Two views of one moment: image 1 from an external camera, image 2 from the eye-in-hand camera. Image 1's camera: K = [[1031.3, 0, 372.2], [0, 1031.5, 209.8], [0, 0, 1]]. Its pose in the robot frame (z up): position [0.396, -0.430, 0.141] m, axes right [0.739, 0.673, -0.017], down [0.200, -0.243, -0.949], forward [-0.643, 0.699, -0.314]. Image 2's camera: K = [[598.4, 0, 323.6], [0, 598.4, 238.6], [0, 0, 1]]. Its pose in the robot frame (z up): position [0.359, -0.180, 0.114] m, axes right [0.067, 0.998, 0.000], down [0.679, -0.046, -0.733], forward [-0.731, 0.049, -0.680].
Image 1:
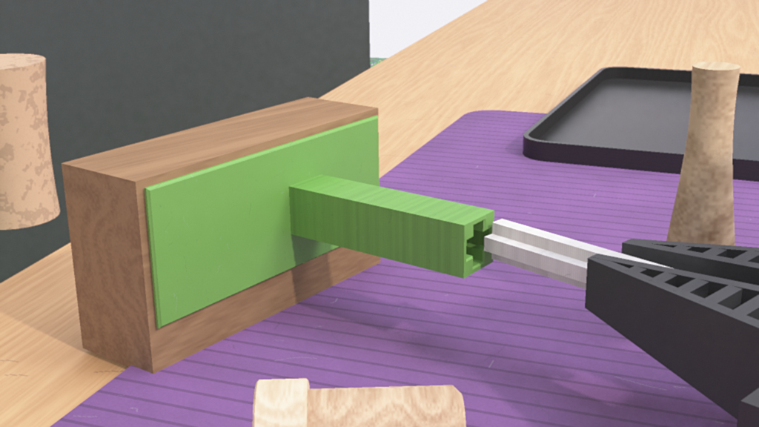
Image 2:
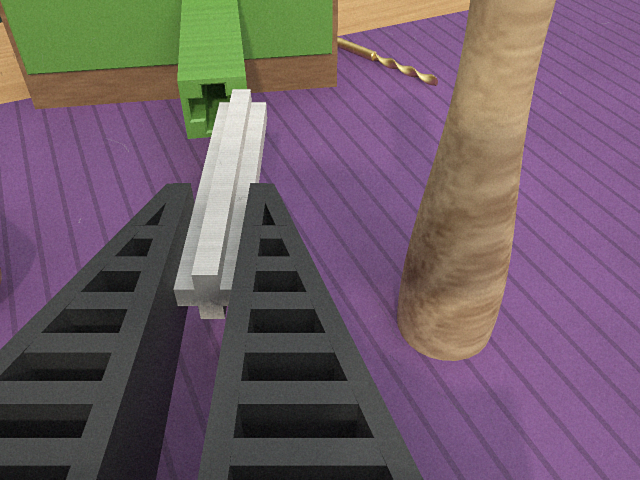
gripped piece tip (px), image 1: (496, 238)
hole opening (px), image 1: (479, 244)
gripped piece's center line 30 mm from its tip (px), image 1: (579, 264)
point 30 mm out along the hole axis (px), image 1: (570, 265)
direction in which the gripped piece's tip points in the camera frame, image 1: [-0.69, -0.22, 0.69]
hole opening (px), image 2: (215, 108)
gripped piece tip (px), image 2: (243, 110)
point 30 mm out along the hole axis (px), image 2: (218, 179)
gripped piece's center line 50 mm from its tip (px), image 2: (218, 248)
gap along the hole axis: 1.9 mm
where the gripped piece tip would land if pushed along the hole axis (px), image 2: (243, 106)
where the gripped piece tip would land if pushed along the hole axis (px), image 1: (491, 237)

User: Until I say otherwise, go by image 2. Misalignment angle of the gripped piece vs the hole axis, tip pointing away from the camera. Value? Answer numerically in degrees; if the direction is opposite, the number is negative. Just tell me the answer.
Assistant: -1

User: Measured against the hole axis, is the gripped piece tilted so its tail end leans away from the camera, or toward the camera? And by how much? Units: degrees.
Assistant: away, 1°

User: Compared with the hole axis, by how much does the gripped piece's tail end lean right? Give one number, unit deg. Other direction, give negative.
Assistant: -9

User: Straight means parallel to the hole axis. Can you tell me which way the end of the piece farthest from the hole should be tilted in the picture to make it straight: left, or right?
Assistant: Right

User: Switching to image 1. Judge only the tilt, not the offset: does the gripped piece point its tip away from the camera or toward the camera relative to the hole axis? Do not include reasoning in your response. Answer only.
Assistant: away

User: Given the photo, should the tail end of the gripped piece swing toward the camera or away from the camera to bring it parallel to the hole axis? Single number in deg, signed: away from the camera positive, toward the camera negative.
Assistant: +8

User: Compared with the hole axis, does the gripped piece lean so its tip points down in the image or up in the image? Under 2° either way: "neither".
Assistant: up

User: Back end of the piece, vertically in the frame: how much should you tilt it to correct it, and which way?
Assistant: 4°, up
